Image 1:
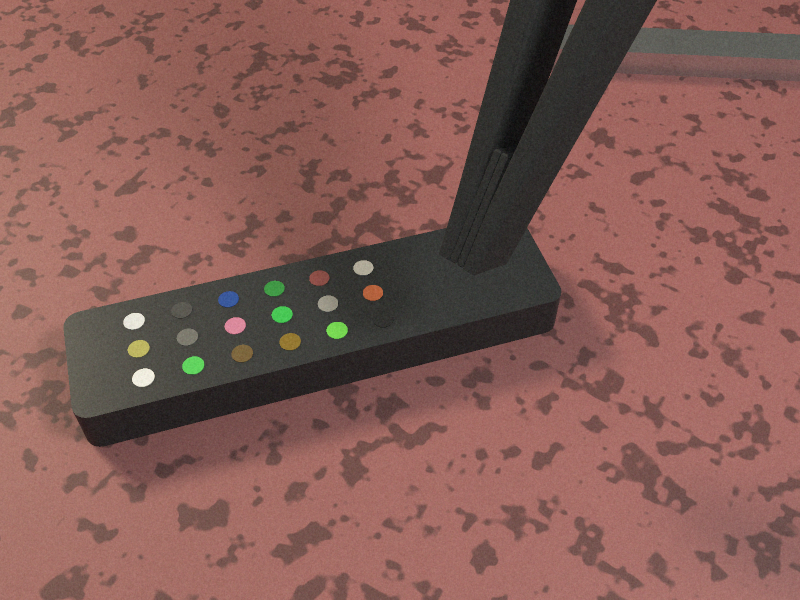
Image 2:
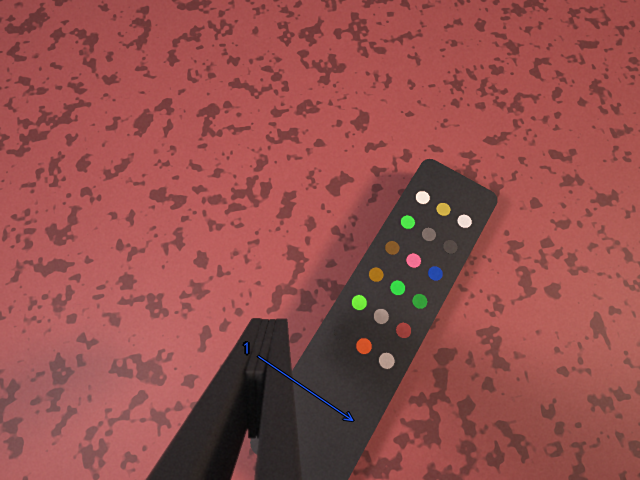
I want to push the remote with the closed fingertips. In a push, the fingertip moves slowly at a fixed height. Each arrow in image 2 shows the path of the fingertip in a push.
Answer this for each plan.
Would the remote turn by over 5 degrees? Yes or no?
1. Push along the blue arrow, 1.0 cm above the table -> Yes
